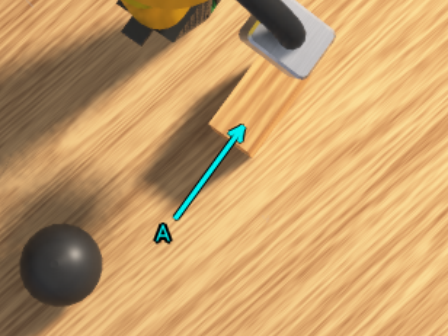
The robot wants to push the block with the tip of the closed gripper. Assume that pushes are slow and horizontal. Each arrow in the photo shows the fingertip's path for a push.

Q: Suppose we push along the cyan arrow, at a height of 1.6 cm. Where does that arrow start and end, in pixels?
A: From (176, 217) to (242, 127)

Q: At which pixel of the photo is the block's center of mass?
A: (260, 100)

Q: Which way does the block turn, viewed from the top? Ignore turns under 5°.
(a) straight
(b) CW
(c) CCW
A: a
